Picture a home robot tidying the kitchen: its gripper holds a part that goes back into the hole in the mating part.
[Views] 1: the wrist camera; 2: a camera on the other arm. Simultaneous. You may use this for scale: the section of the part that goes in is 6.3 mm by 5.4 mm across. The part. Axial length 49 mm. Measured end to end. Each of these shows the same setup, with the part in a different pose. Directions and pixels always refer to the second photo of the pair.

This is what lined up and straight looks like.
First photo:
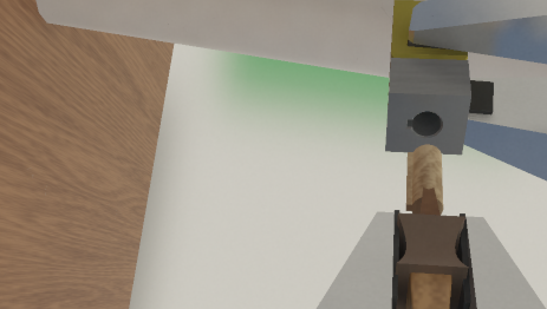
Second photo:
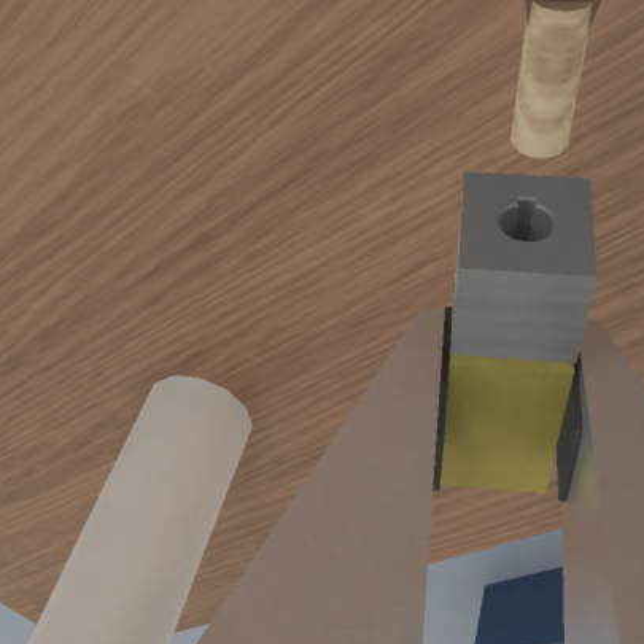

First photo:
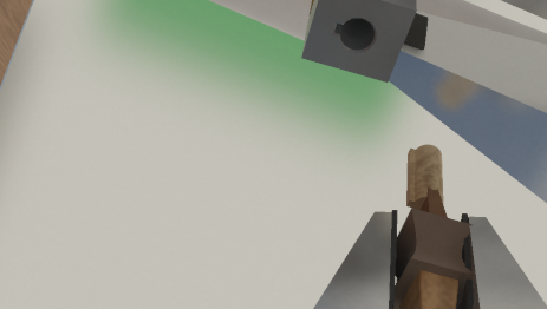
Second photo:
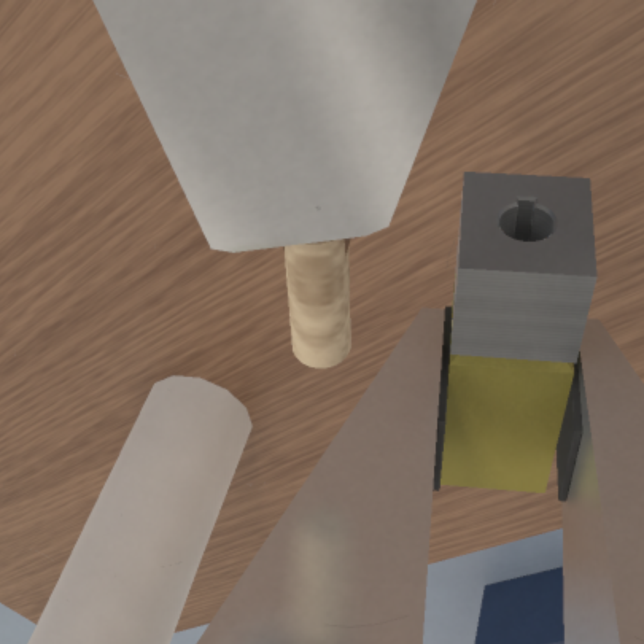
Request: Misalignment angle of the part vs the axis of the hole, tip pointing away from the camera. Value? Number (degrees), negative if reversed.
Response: -1.1
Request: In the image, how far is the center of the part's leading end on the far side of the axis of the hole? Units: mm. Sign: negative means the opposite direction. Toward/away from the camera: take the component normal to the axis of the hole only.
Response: -19
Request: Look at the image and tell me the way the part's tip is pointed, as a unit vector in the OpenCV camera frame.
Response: [0.02, 0.66, 0.76]
